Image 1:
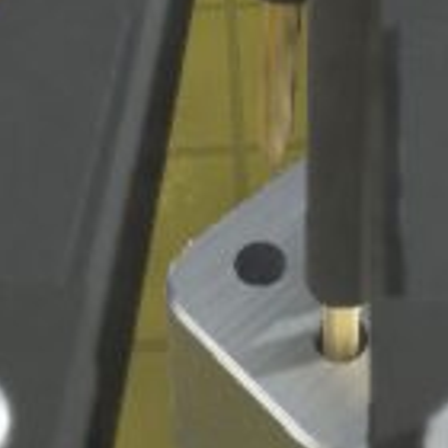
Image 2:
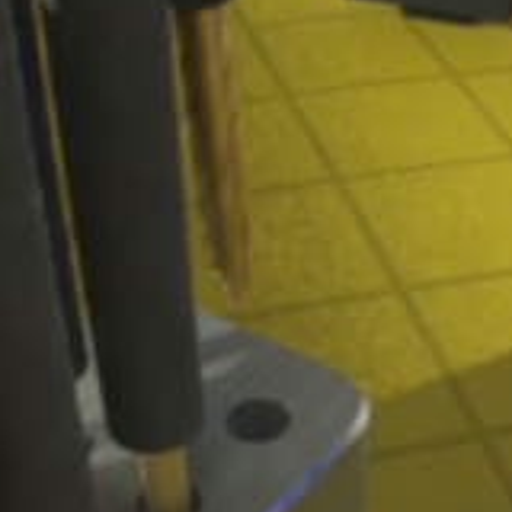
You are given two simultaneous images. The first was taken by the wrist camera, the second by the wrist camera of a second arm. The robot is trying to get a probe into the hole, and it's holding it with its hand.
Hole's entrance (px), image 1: (260, 263)
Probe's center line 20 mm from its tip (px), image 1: (279, 62)
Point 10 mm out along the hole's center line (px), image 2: (253, 350)
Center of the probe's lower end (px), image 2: (237, 310)
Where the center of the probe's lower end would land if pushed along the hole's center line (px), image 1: (272, 254)
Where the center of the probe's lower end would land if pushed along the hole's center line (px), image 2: (245, 431)
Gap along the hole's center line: 1.66 cm
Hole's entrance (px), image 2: (257, 420)
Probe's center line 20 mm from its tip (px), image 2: (214, 131)
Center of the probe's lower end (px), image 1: (271, 168)

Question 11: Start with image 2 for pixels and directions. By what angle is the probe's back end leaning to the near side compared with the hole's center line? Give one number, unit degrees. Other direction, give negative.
-3.9

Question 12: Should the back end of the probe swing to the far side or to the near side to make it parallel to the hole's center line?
Near side
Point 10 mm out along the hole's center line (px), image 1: (260, 212)
